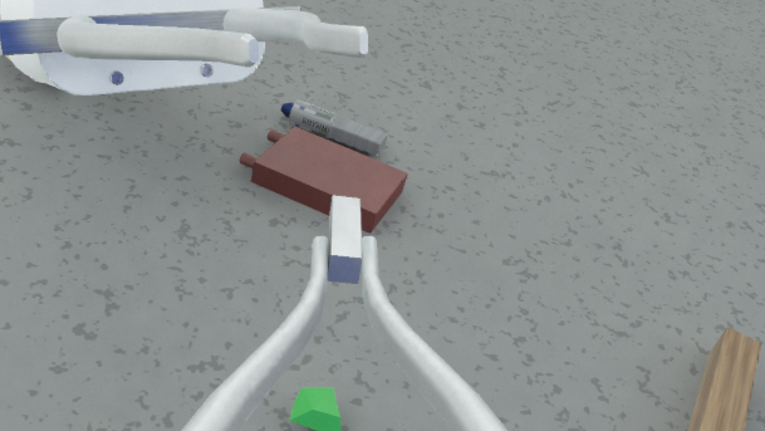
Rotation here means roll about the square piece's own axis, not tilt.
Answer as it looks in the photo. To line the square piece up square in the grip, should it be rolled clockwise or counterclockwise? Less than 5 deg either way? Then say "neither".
counterclockwise
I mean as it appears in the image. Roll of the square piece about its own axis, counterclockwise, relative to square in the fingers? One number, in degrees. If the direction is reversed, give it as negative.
-7
